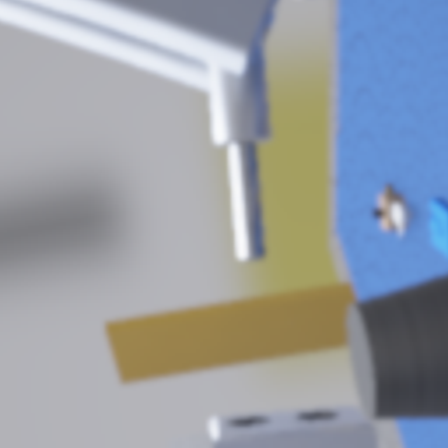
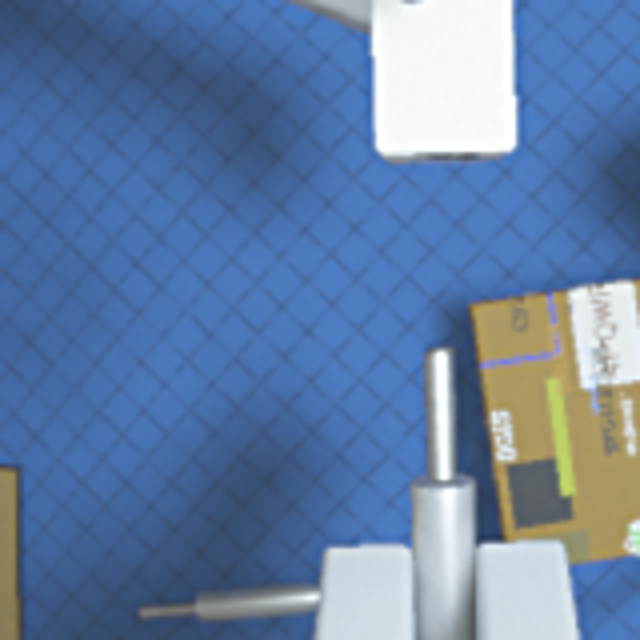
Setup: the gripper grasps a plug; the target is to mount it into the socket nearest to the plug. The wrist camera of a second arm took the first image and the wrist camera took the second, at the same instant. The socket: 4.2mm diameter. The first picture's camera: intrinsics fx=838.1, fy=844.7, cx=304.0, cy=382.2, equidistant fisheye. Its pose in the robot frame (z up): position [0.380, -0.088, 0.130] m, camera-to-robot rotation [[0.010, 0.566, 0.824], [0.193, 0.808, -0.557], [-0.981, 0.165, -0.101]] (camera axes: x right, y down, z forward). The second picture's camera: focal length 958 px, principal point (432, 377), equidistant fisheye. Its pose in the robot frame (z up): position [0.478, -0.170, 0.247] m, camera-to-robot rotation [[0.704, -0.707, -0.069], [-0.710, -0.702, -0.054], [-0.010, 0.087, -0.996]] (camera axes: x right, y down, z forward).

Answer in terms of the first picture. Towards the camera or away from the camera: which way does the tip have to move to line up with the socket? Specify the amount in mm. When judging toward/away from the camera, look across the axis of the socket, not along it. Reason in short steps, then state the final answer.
The first picture: tip at (253, 260), socket at (248, 421)
The second picture: tip at (438, 347), socket at (454, 154)
Let g be the gap along the axis, d the offset away from the first picture's camera, and s the offset to the right in the first picture
s ≈ 2.4 mm
In the first picture it looks 23.9 mm out along the axis: 0.98 g + 0.2 d = 23.9
In the second picture it looks -2.7 mm across the axis (right is positive): 1.0 d - 0.07 s = -2.7
Solving: g = 24.9 mm, d = -2.5 mm
Answer: 2.5 mm away
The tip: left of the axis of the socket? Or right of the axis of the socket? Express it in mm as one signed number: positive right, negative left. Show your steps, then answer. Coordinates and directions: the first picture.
Tip at (253, 260), socket at (248, 421)
Gap along the axis ≈ 24.9 mm
Pushed straight in, it lands at (264, 423)
Its miss has a component of 15.5 px right
Scale that way ≈ 6.41 px/mm
Offset = 15.5 / 6.41 = 2.4 mm
Answer: +2.4
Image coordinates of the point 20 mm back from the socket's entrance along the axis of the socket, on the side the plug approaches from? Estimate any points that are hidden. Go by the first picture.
(239, 293)
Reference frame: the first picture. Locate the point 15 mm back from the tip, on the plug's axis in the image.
(244, 161)
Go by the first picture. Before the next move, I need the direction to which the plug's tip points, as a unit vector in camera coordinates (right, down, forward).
[0.08, 0.98, 0.16]
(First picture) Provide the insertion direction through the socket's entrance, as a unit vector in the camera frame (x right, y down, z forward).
[0.06, 0.99, 0.16]
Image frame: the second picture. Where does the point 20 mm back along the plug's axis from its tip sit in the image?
(442, 495)
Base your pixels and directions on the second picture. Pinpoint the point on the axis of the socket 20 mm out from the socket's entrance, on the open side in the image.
(458, 311)
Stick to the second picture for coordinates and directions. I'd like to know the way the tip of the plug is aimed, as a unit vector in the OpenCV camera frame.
[-0.03, -0.99, -0.15]
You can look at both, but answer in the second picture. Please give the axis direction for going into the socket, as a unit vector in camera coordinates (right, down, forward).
[-0.03, -0.98, -0.17]
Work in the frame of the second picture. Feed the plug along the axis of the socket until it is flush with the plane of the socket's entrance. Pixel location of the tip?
(433, 155)
